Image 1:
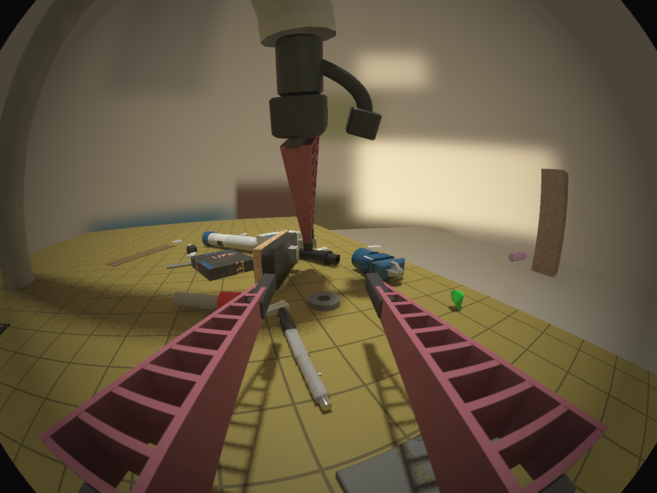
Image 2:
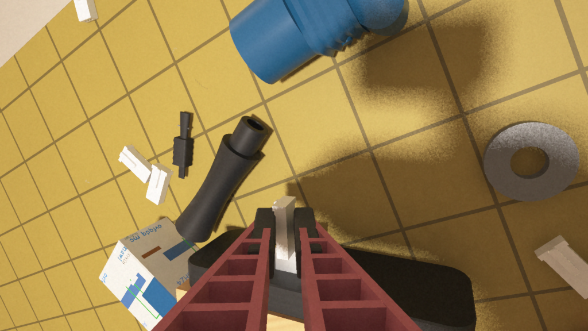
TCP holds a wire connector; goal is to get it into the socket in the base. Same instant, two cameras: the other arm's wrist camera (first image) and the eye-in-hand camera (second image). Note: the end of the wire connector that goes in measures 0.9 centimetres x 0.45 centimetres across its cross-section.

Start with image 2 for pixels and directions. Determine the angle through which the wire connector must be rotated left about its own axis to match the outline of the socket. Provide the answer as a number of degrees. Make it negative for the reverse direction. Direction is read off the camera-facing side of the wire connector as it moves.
2.0

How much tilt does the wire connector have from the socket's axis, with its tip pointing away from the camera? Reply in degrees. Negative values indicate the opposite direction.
2.0

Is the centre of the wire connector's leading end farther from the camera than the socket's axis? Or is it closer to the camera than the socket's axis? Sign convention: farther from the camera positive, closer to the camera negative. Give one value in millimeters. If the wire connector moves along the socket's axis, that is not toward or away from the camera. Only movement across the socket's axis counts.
-12.3

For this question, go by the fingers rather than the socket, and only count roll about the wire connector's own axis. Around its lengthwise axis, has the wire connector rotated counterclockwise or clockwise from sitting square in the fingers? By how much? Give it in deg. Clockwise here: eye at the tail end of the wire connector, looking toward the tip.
22.1° clockwise

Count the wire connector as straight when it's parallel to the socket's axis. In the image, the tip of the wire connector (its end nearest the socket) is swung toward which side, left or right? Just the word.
right
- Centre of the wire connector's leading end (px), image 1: (298, 243)
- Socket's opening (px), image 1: (297, 254)
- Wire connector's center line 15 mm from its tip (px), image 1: (311, 243)
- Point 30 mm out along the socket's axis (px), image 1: (323, 255)
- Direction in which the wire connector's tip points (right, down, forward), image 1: [-1.00, 0.03, 0.04]
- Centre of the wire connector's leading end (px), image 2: (287, 253)
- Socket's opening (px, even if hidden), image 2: (298, 240)
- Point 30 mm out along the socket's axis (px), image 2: (299, 169)
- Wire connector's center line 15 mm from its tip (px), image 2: (285, 217)
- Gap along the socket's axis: 0.4 mm
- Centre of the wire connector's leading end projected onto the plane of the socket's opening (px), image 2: (287, 254)
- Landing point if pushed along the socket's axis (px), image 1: (297, 243)
